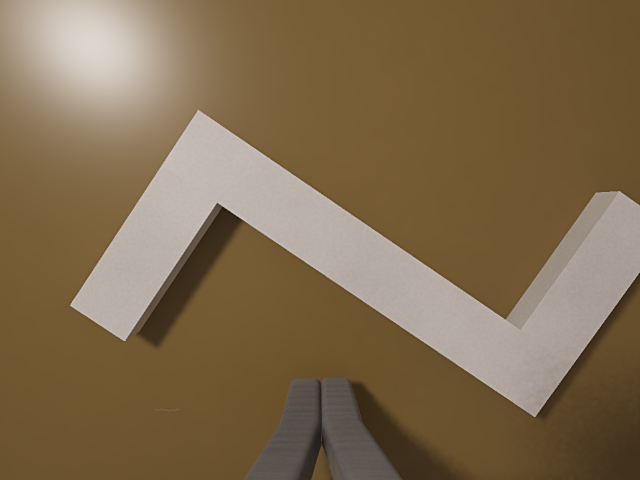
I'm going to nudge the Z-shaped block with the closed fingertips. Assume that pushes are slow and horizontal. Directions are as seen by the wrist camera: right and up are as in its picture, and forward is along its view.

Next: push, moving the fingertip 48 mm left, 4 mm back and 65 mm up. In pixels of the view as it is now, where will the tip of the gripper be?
(141, 157)

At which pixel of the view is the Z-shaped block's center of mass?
(368, 264)

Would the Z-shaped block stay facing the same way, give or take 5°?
No

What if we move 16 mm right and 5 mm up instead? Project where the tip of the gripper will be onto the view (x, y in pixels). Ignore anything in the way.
(377, 376)
